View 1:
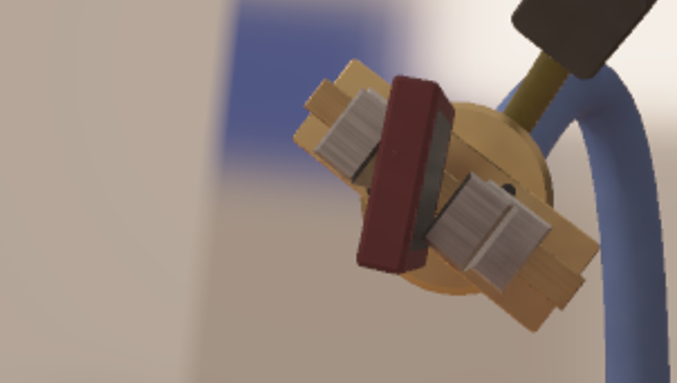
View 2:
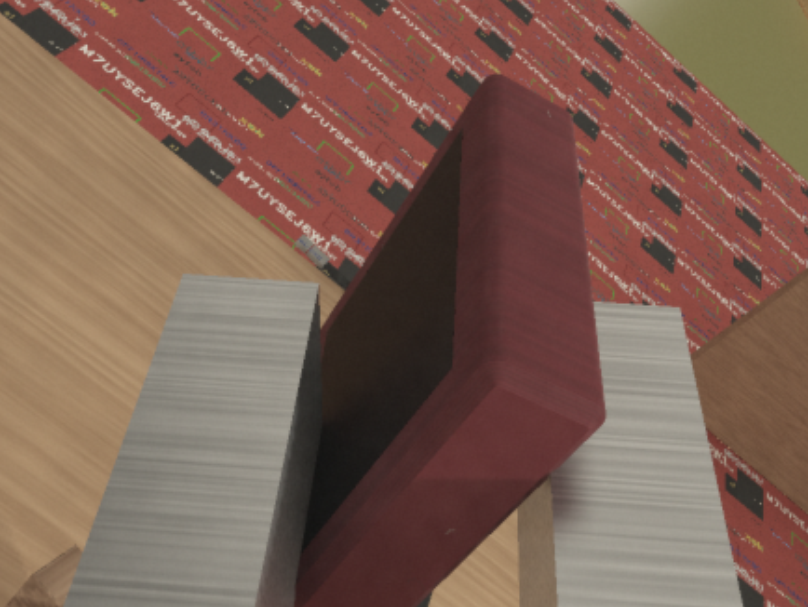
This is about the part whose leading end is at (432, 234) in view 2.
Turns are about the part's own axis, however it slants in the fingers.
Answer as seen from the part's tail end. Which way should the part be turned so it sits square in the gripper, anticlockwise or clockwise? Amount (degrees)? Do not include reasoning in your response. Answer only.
anticlockwise, 26°
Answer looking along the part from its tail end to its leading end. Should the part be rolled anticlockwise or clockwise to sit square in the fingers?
anticlockwise
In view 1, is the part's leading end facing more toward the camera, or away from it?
toward
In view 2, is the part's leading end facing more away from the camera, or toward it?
away
